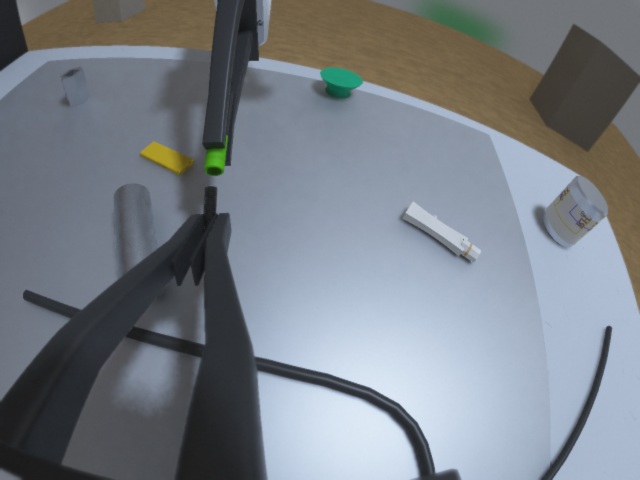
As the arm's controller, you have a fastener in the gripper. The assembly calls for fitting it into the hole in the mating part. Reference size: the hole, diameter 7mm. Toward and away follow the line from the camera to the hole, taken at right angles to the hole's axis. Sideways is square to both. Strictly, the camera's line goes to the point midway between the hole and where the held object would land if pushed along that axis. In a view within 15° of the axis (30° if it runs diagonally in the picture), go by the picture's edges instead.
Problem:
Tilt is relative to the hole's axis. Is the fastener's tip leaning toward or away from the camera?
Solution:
It's leaning toward the camera.

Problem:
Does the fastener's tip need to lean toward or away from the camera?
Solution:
It needs to lean away from the camera.

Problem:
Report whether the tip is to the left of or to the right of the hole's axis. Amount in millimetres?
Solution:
left, 0.4 mm

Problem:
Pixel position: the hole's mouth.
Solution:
[213, 171]

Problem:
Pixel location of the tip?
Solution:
[211, 187]

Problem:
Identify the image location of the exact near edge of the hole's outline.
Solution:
[214, 167]

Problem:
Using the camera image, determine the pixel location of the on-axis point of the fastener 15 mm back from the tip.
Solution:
[209, 220]

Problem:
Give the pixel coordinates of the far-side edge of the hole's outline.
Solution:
[213, 175]

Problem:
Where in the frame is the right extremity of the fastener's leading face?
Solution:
[217, 188]

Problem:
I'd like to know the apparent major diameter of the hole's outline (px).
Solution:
15 px

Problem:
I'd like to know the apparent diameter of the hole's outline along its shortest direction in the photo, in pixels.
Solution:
8 px

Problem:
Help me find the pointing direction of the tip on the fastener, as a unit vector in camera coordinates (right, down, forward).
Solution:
[-0.05, -0.98, 0.19]

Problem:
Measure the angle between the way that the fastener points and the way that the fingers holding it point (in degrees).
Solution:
53 degrees

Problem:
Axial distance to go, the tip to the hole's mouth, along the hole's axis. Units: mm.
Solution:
8.5 mm

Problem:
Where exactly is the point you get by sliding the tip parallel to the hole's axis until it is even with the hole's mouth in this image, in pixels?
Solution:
[212, 171]

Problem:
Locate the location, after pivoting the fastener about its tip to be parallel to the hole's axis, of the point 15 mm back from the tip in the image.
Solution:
[208, 219]

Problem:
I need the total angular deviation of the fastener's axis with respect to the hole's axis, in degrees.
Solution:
6 degrees
